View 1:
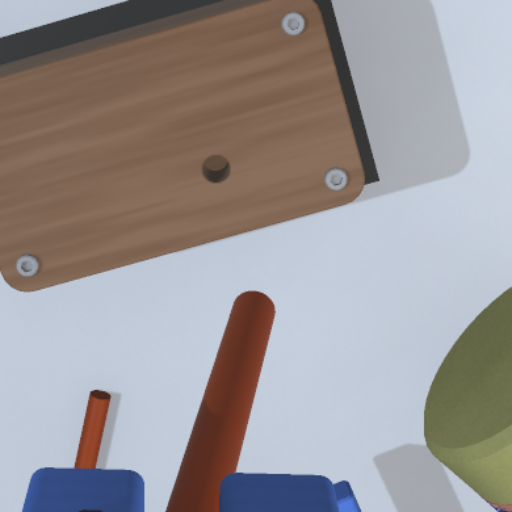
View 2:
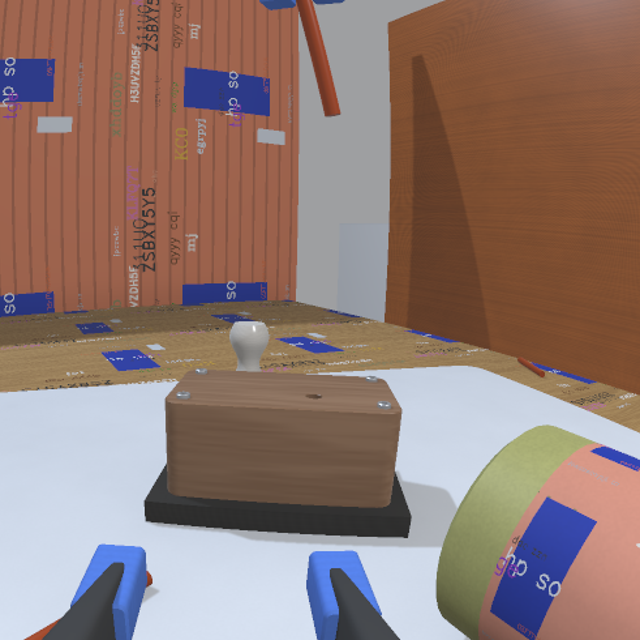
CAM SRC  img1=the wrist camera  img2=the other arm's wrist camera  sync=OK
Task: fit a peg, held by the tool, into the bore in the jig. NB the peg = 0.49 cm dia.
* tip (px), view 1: (254, 310)
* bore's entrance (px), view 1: (216, 169)
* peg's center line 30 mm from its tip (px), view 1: (208, 468)
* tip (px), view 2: (332, 115)
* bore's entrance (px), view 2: (313, 396)
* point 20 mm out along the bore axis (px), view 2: (317, 332)
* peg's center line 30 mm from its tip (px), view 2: (310, 23)
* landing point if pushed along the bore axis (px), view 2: (324, 395)
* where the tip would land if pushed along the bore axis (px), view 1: (231, 158)
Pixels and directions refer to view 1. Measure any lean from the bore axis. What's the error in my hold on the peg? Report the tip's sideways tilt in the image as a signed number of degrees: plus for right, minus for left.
10°
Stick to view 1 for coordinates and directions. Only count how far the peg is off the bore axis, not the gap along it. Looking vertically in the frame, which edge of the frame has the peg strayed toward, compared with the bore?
The top edge
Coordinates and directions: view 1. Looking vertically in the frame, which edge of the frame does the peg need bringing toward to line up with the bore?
The bottom edge
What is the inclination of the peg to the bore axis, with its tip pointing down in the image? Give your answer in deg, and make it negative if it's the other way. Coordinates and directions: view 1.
-9
